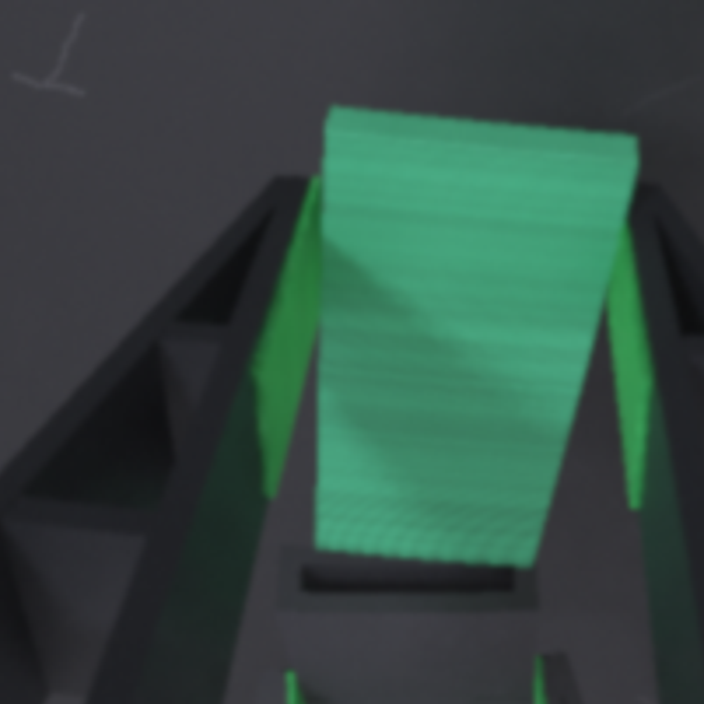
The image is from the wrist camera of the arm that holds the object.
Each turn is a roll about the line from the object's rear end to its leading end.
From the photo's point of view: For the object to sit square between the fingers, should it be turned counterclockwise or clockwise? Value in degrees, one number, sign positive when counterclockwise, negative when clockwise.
0
